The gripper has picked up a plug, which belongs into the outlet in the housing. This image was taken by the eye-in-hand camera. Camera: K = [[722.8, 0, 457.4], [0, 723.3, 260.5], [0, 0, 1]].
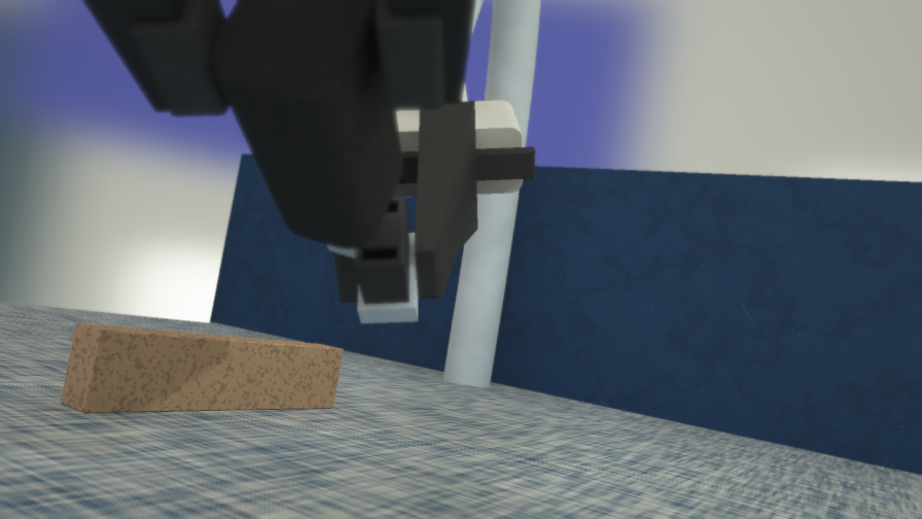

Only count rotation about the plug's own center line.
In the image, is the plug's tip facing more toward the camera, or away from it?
away
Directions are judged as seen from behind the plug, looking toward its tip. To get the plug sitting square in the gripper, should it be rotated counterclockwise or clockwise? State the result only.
counterclockwise
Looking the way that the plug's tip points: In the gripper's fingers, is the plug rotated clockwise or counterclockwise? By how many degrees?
clockwise, 20 degrees
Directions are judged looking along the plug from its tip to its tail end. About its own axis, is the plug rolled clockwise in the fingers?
no
